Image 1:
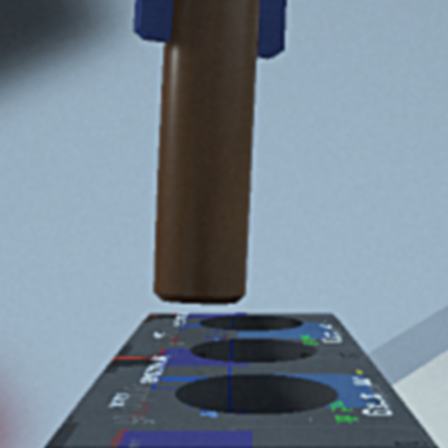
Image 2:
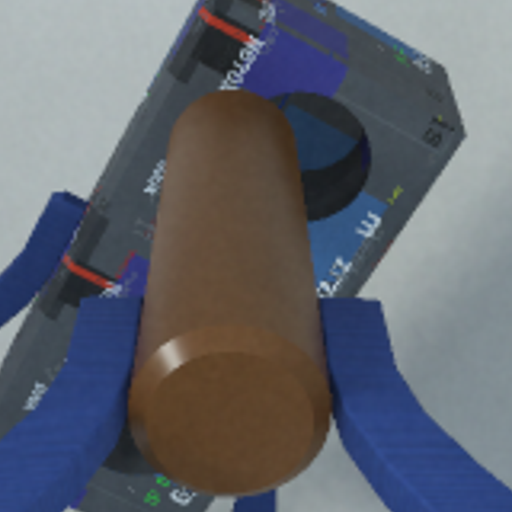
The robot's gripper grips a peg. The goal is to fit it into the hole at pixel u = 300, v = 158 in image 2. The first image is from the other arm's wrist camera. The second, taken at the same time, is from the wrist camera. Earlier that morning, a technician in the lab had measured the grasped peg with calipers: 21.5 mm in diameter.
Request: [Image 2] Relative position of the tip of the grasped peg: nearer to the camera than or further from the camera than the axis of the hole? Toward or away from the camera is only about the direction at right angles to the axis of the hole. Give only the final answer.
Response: nearer
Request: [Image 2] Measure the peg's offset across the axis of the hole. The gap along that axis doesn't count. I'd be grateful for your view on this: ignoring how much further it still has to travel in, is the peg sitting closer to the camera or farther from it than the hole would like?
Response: closer
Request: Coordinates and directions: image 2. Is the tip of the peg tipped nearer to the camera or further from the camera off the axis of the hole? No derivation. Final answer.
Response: further
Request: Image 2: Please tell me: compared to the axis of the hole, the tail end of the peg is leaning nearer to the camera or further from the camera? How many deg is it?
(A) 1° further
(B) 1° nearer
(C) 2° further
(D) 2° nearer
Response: D
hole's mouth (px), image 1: x=251, y=322
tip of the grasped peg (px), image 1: x=199, y=301
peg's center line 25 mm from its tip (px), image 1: x=203, y=194
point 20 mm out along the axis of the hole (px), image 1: x=251, y=237
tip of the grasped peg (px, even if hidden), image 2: x=232, y=146
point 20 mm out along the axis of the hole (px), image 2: x=298, y=204
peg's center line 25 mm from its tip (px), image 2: x=231, y=201
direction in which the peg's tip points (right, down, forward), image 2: [0.01, -0.47, 0.88]
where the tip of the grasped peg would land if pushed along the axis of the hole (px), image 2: x=234, y=135
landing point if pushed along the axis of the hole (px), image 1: x=199, y=324
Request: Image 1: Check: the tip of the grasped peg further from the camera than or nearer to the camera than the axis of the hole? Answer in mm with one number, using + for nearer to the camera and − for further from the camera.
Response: 2
